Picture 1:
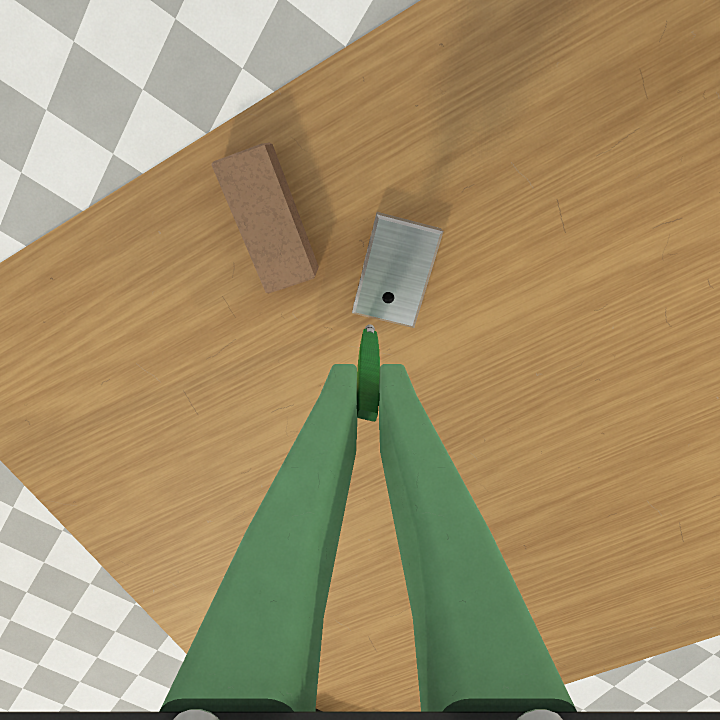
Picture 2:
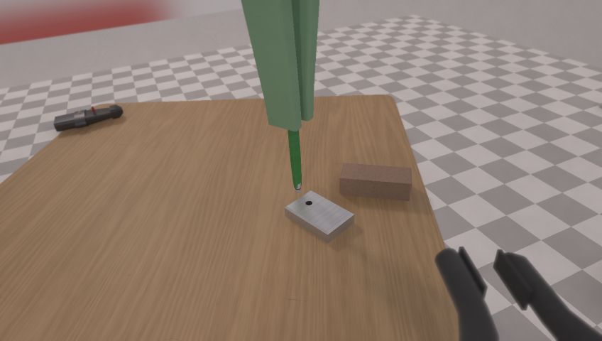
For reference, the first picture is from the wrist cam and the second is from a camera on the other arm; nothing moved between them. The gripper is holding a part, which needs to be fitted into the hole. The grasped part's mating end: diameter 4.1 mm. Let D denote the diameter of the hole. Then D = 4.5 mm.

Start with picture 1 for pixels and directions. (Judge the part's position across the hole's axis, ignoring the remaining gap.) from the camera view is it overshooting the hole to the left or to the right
to the left

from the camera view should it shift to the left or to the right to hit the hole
to the right

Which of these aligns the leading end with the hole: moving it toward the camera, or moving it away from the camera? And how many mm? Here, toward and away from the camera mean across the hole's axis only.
toward, 13 mm

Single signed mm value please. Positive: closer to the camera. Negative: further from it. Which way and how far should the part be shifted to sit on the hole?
13
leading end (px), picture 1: x=369, y=329
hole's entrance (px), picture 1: x=388, y=297
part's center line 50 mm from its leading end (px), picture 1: x=368, y=385
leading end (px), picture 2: x=298, y=191
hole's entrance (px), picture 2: x=308, y=203
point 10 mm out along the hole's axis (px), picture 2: x=308, y=191
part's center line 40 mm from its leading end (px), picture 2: x=294, y=141
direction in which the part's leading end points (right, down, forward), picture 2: [0.06, 0.83, 0.56]
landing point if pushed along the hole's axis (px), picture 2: x=298, y=192
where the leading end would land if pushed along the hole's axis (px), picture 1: x=369, y=328

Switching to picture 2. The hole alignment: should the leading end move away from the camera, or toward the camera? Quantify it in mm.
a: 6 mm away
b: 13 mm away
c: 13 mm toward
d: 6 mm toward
c

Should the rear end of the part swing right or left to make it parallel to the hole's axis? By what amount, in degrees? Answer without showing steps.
0°
